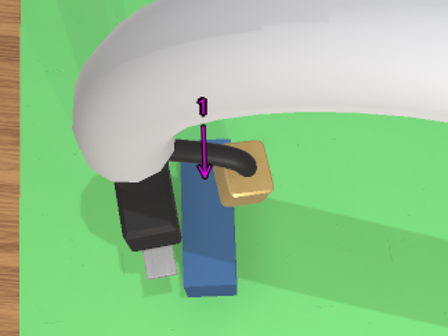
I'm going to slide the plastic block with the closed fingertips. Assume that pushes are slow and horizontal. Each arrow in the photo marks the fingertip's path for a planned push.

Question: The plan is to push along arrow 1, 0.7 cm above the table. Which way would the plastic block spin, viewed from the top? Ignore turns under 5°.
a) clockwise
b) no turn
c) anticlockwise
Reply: b
